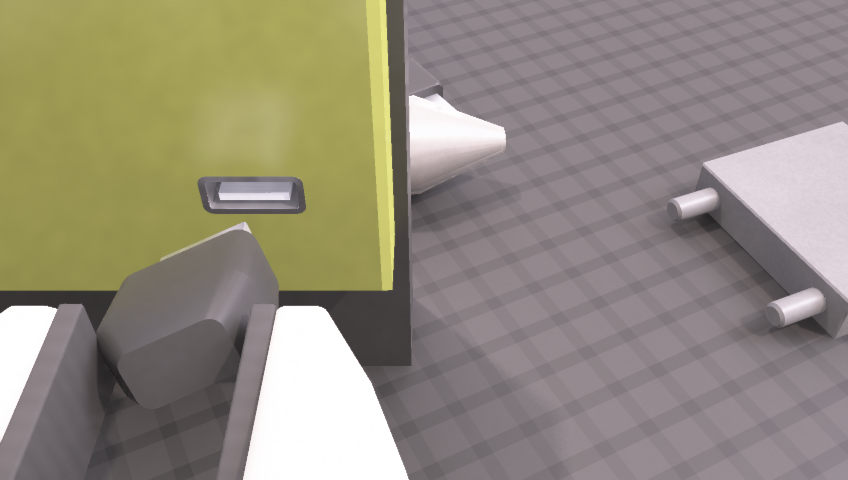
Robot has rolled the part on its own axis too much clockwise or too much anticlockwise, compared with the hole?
anticlockwise

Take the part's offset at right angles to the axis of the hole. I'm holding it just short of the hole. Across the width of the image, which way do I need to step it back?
To the right.

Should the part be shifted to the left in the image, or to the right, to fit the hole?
It should be shifted to the right.

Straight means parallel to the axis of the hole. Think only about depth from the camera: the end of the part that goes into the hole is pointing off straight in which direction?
Away from the camera

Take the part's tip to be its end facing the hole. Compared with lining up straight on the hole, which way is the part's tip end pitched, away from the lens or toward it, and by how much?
Away from the lens, 27°

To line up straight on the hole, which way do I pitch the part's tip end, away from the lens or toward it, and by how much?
Toward the lens, 27°

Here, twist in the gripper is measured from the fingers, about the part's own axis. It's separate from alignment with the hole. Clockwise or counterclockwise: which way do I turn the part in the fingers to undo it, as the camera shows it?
clockwise

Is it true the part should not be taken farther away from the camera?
Yes

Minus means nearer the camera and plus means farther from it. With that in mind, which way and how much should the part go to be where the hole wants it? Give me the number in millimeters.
-3.7 mm

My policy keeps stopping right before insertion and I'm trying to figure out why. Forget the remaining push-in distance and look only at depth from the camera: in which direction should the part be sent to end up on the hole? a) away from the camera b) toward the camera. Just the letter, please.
b
